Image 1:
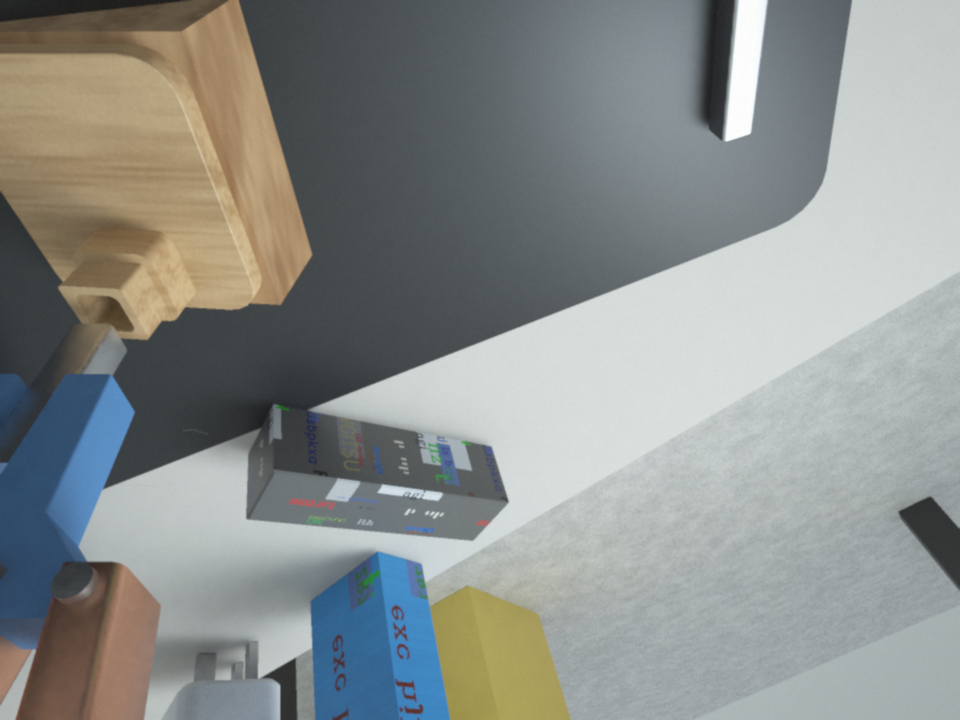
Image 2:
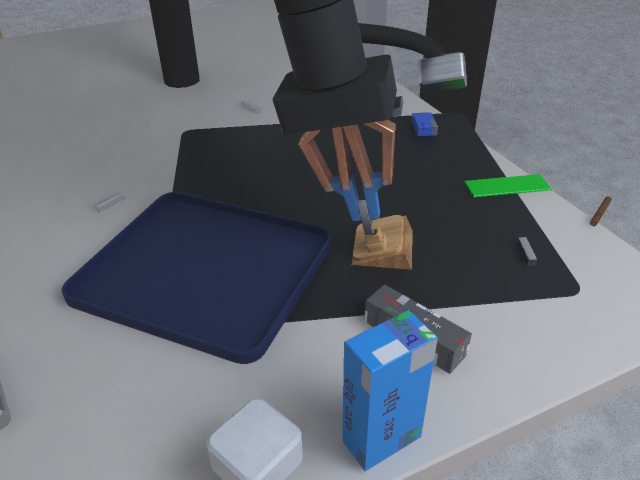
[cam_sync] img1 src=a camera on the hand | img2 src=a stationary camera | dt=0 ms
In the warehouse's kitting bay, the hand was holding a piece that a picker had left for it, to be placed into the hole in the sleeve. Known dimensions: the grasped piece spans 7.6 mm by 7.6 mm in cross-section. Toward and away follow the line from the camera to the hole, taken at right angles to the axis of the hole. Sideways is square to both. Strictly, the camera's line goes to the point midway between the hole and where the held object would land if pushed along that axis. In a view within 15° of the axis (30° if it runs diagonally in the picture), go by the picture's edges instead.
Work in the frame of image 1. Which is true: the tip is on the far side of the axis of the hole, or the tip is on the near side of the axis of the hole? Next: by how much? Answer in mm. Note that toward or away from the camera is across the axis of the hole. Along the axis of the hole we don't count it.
far side, 3 mm

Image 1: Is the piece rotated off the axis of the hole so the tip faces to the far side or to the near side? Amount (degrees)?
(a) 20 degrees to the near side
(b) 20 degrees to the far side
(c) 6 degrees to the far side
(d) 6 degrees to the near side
c

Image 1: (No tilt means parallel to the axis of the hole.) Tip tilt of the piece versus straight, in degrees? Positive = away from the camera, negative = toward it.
+6°

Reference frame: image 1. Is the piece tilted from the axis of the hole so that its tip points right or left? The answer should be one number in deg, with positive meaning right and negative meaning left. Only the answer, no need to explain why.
-5
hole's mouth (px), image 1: (104, 313)
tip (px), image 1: (100, 338)
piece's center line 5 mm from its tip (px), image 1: (88, 357)
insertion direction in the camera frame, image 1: [0.13, -0.71, 0.69]
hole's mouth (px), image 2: (371, 232)
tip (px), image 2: (369, 232)
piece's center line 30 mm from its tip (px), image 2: (362, 203)
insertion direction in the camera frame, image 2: [0.37, 0.76, 0.54]
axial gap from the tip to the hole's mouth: 3 mm
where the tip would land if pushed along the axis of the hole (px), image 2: (370, 234)
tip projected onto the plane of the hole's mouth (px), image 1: (109, 326)
